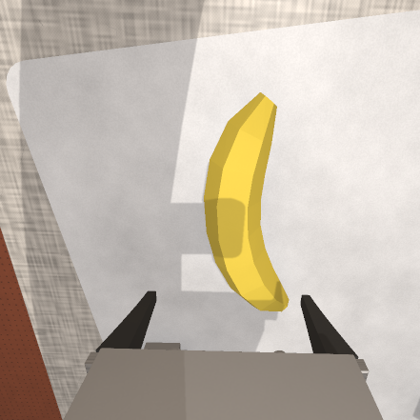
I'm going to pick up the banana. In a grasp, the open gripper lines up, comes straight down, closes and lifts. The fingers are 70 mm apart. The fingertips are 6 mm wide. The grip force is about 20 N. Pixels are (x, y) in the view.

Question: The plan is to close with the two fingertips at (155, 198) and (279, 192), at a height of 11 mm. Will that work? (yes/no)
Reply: yes
